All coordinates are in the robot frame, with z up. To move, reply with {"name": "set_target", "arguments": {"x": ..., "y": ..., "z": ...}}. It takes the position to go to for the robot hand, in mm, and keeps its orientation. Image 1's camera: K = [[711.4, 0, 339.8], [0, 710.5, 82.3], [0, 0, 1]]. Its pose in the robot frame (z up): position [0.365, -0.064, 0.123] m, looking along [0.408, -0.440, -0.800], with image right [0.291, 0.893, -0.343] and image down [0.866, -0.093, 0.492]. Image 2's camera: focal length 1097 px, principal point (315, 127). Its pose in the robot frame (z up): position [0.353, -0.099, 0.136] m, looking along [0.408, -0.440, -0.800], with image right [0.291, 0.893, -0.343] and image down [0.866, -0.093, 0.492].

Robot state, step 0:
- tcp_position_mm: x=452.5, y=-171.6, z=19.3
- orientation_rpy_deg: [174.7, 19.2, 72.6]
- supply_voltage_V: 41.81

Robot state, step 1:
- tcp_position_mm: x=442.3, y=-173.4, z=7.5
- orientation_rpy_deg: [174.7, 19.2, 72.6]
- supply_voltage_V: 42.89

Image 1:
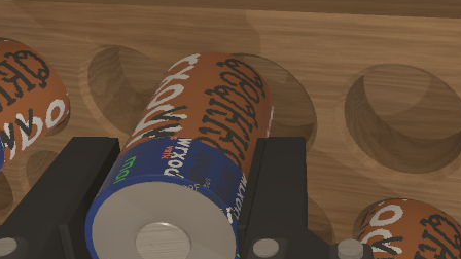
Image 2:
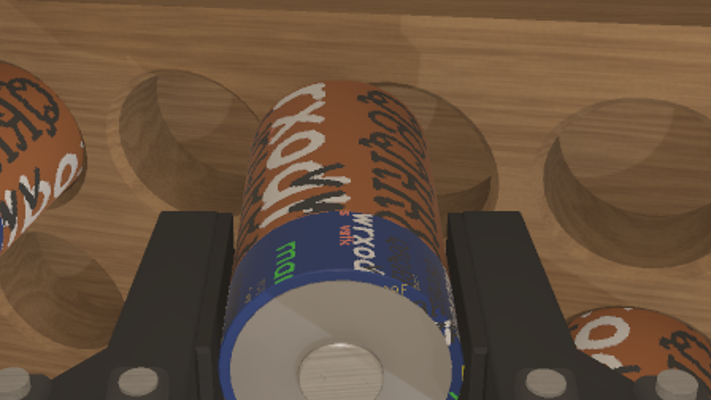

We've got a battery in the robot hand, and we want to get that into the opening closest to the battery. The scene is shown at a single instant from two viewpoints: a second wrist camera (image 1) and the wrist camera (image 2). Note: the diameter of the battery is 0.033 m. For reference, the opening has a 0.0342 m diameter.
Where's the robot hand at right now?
x=442.3, y=-173.4, z=7.5
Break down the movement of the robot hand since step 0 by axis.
x=-10.2, y=-1.8, z=-11.8
